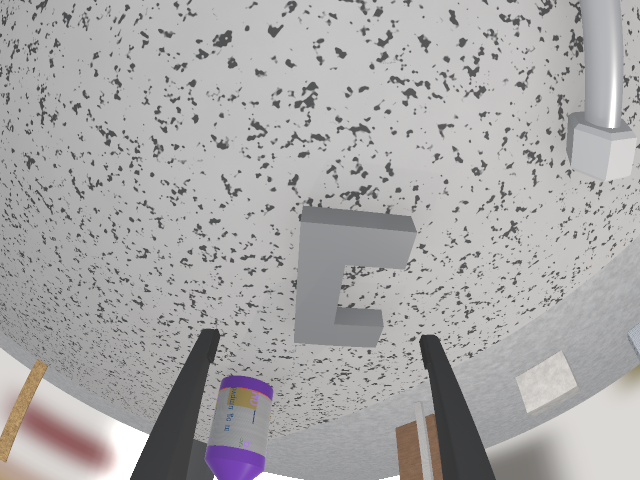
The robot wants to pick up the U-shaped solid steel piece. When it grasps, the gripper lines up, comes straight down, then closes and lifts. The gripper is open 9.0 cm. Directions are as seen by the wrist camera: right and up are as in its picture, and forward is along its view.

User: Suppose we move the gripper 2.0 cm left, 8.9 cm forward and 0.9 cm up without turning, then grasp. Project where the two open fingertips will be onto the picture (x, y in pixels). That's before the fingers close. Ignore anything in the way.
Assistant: (230, 284) and (355, 288)

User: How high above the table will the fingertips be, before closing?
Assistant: 0.8 cm

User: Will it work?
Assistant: Yes

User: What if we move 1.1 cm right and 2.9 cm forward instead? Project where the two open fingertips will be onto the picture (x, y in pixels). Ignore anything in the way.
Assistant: (256, 318) and (423, 320)

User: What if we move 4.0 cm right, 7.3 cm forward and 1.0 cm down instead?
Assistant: (312, 316) and (441, 316)
